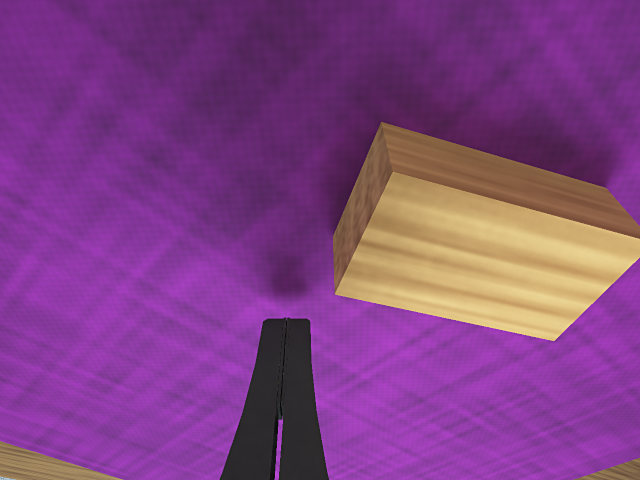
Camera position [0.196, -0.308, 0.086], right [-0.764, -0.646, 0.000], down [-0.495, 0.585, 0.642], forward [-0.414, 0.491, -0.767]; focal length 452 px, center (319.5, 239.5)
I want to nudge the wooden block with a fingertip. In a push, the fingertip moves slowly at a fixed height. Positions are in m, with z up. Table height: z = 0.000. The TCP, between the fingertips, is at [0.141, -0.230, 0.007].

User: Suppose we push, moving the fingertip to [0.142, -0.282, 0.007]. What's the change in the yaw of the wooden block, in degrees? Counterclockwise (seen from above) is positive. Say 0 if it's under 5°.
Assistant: -36
